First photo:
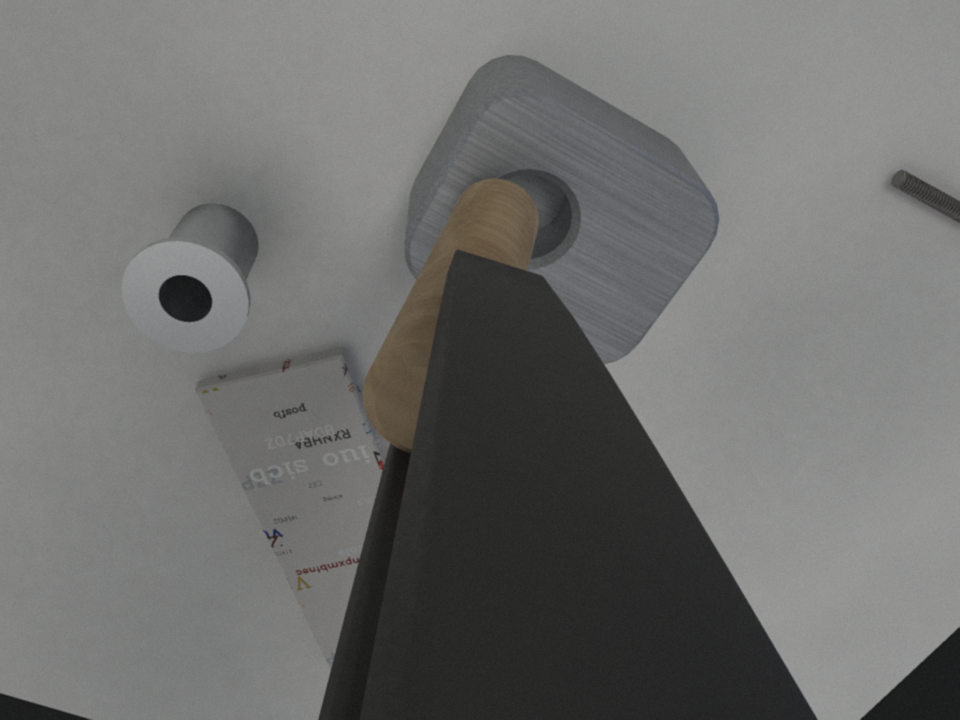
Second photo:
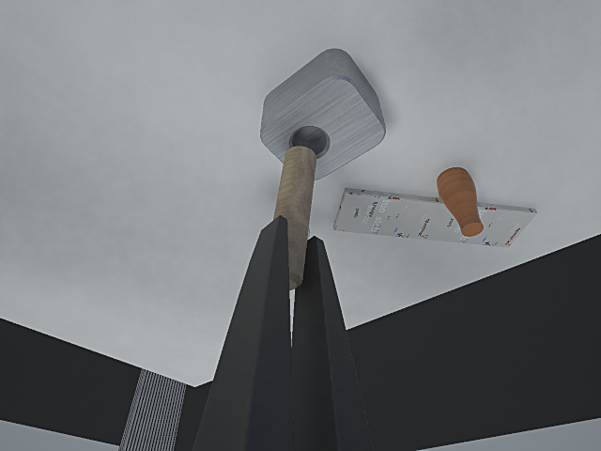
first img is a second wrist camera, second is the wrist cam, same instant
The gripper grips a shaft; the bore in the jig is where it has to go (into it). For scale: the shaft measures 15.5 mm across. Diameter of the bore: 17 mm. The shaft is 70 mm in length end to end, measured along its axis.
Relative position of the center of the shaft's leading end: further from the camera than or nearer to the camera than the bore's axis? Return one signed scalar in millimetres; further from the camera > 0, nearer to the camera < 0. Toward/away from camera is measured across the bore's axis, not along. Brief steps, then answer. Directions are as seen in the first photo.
The first photo: tip at (497, 216), bore at (527, 221)
The second photo: tip at (301, 155), bore at (309, 143)
Let g be the gap along the axis, d the offset away from the first photo's camera, and s the offset to the right in the first photo
s ≈ -5.4 mm
In the first photo it looks -1.8 mm out along the axis: 0.38 g + 0.93 d + 0.04 s = -1.8
In the second photo it looks 5.3 mm out along the axis: 0.58 g + 0.21 d - 0.78 s = 5.3
Solving: g = 2.9 mm, d = -2.9 mm
Answer: -2.9

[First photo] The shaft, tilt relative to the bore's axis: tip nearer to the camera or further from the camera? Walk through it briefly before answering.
Tip at (497, 216)
10 mm back along its center line: (490, 235)
If it were straight, that would be at (499, 238)
The difference has a component of 3.9 px nearer to the camera
At about 5.36 px/mm, that's 3.9 / 5.36 = 0.7 mm
Its back end leans asin(0.7 / 10) = 4° that way, so its tip points further from the camera
Answer: further

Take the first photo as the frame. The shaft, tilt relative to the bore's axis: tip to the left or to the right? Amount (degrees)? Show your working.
Tip at (497, 216)
10 mm back along its center line: (490, 235)
If it were straight, that would be at (499, 238)
The difference has a component of 8.9 px to the left
At about 5.77 px/mm, that's 8.9 / 5.77 = 1.5 mm
Its back end leans asin(1.5 / 10) = 9° that way, so its tip points to the right
Answer: 9° right
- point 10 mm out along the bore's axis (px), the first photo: (531, 242)
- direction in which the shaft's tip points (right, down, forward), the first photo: [0.14, -0.46, 0.88]
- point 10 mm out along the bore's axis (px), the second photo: (309, 156)
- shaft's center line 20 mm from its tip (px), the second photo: (296, 186)
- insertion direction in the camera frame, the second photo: [0.00, -0.74, 0.68]
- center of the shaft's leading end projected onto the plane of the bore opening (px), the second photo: (301, 151)
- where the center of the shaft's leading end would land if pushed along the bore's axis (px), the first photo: (496, 211)

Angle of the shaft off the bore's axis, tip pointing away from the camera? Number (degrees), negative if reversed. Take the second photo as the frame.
-8

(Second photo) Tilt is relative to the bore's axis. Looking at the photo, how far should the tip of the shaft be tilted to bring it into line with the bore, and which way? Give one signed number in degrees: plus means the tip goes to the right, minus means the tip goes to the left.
-6°

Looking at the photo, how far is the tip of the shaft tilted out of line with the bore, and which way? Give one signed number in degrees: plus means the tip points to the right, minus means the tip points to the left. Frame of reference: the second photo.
6°
